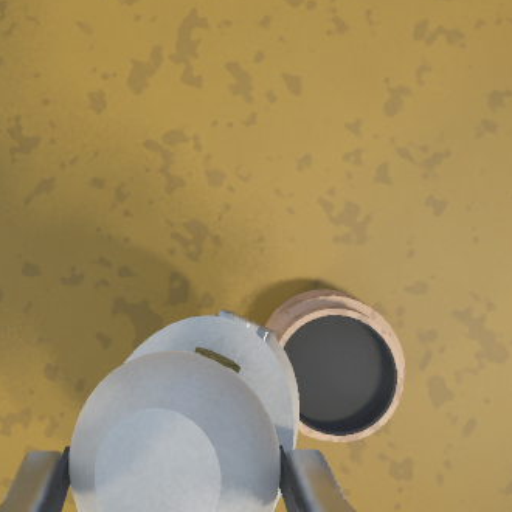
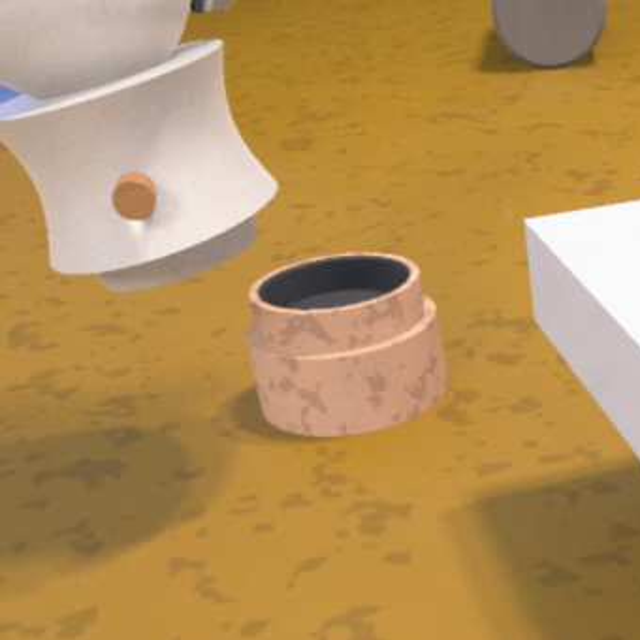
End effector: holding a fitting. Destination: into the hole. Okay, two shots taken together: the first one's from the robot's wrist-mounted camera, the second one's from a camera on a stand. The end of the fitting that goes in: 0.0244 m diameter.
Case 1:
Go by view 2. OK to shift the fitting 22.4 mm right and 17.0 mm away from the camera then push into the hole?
Not yet. Swing the fitting's tail end 10 deg right and 4 deg toward the camera, pivoting on its tip. Then make that move, and push it straight in.
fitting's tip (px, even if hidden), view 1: (212, 422)
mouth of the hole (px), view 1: (337, 374)
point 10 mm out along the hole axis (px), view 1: (343, 385)
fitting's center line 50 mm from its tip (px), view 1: (158, 474)
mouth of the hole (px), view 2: (334, 281)
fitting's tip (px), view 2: (182, 259)
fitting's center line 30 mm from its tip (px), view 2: (96, 58)
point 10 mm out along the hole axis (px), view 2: (324, 224)
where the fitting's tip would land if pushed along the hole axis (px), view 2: (202, 340)
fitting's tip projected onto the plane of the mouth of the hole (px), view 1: (213, 406)
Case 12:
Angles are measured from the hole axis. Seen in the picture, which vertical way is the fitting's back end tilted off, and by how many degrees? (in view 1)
Up, 7°
